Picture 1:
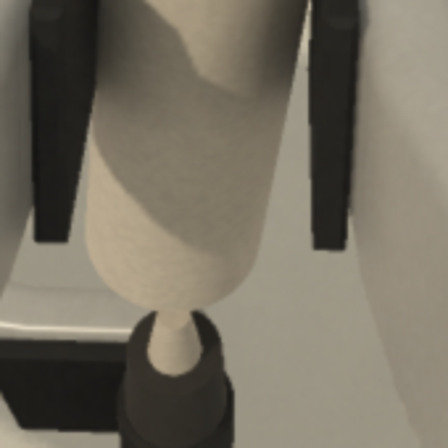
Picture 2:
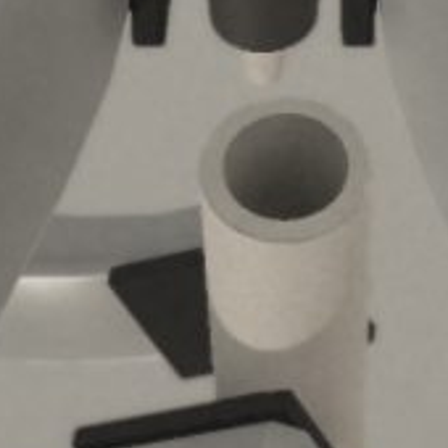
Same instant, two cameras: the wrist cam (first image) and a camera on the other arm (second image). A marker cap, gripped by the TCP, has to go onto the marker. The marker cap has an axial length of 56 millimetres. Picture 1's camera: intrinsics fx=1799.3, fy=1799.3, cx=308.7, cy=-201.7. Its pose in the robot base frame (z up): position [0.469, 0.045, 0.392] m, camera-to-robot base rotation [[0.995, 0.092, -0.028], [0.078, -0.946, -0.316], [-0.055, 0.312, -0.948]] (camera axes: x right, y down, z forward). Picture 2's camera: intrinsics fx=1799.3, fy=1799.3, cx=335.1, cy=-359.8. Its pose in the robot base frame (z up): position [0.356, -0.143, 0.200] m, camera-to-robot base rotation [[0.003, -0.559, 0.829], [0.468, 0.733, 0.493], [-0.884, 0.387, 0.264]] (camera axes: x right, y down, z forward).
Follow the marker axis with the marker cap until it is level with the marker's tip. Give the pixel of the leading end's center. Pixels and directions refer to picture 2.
(285, 73)
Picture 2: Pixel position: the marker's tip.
(264, 71)
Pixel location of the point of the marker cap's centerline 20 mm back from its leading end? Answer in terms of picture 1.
(190, 99)
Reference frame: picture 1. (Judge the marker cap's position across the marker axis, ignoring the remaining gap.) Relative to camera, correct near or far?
Near
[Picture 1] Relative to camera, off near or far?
Far
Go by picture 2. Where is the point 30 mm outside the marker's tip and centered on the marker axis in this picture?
(268, 303)
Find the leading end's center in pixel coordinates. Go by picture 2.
(285, 165)
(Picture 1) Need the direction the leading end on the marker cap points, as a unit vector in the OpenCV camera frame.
[-0.12, 0.68, 0.73]
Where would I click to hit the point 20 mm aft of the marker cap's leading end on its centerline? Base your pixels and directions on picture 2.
(288, 297)
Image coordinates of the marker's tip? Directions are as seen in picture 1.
(173, 314)
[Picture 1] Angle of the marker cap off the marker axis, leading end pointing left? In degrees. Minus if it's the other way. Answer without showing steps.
4
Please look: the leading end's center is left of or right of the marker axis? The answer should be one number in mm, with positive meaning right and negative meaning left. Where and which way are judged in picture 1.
0.2
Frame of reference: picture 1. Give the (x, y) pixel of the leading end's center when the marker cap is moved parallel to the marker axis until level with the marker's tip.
(175, 297)
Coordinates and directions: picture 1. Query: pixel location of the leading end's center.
(173, 232)
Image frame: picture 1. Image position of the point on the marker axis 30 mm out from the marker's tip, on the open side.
(168, 126)
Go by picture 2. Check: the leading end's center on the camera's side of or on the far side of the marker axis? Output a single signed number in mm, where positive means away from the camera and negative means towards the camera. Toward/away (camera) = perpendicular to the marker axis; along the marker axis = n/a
-0.2
